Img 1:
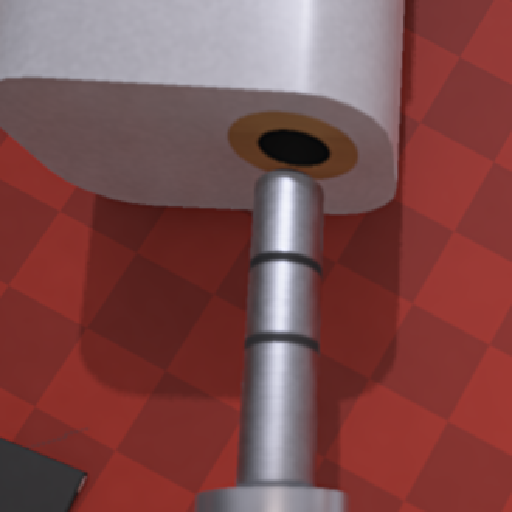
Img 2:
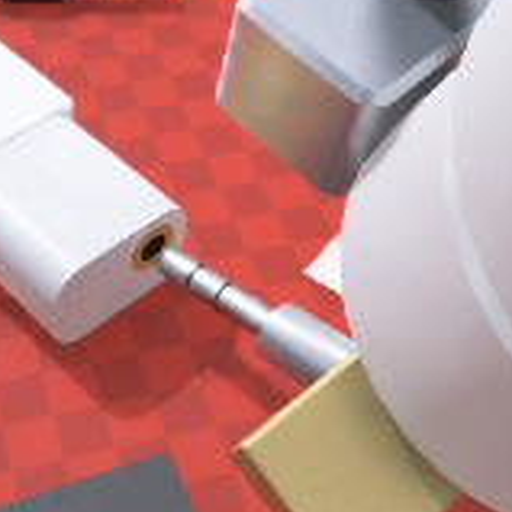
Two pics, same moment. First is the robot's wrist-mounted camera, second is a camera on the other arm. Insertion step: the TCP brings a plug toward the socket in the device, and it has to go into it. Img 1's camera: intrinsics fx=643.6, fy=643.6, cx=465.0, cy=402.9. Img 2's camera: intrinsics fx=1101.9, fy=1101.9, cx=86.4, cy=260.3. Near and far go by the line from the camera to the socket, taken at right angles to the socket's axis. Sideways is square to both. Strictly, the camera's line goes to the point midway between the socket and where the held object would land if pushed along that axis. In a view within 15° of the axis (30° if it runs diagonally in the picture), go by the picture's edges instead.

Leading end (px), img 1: (290, 182)
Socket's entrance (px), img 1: (294, 148)
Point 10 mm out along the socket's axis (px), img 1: (287, 247)
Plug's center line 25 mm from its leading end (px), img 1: (278, 438)
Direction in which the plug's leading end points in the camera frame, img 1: [-0.03, -0.96, 0.27]
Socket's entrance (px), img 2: (153, 247)
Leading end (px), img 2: (164, 257)
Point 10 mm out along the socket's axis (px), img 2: (186, 275)
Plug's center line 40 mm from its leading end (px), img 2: (317, 357)
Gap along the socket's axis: 4 mm
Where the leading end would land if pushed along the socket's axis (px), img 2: (152, 247)
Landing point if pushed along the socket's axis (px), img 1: (292, 148)
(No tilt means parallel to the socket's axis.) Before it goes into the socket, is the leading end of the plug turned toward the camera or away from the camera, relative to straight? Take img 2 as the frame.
away
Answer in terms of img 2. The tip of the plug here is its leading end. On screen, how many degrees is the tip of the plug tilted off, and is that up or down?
6.2°, down
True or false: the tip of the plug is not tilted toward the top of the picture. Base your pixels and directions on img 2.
True
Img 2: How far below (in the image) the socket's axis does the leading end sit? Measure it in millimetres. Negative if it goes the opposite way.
0
